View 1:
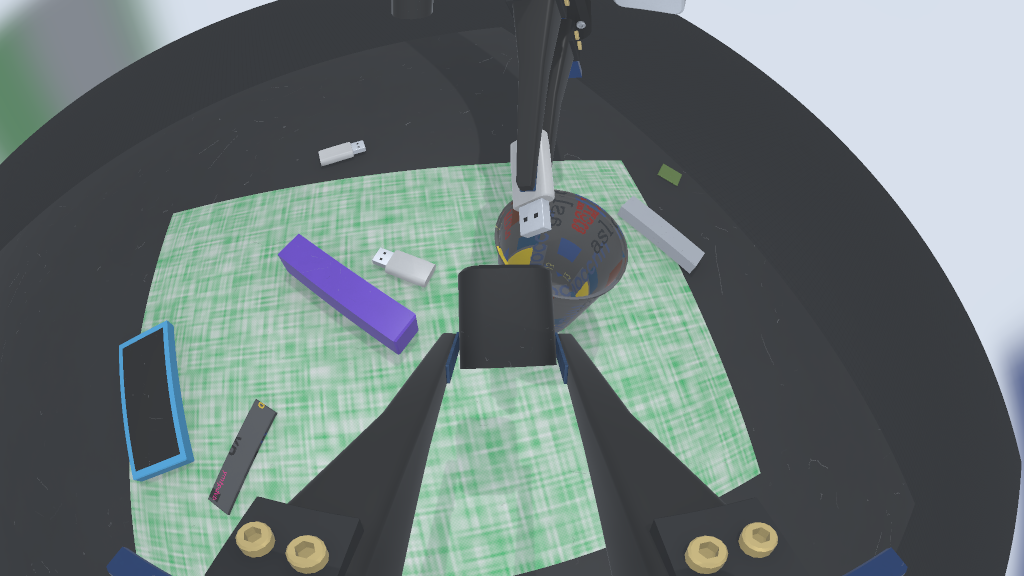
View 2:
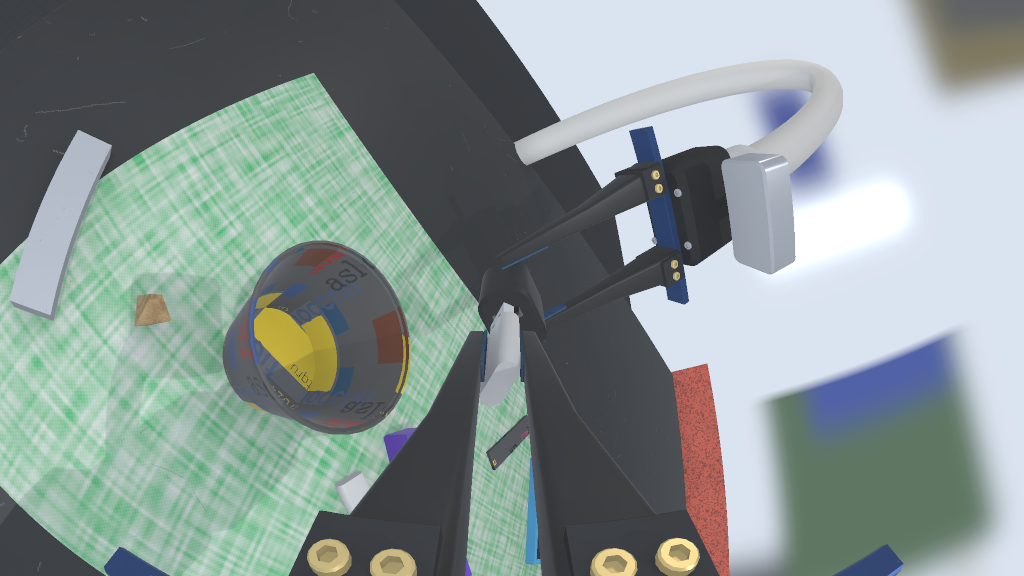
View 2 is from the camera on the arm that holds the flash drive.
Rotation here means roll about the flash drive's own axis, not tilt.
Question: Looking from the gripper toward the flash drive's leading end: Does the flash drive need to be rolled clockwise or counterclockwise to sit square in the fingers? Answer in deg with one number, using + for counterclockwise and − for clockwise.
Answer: 25.7
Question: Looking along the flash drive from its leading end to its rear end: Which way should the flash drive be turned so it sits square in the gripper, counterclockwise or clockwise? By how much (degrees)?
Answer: 25.7° clockwise
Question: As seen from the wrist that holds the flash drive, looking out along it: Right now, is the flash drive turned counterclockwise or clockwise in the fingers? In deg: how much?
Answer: 25.7° clockwise
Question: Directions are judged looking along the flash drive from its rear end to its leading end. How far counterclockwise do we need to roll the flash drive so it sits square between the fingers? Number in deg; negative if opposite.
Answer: 25.7
